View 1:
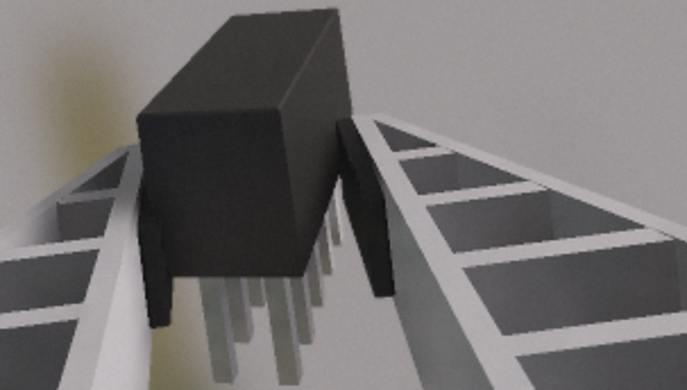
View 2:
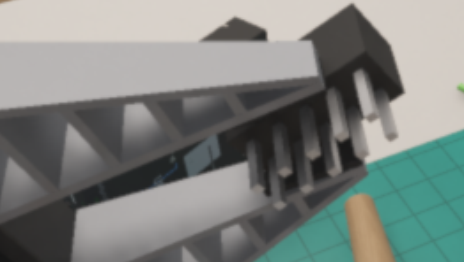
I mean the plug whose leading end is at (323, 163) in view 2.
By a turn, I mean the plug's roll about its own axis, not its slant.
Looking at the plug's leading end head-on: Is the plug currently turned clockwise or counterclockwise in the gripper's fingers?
counterclockwise
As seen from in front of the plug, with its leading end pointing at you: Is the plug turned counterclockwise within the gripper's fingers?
yes
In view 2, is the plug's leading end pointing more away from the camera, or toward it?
toward
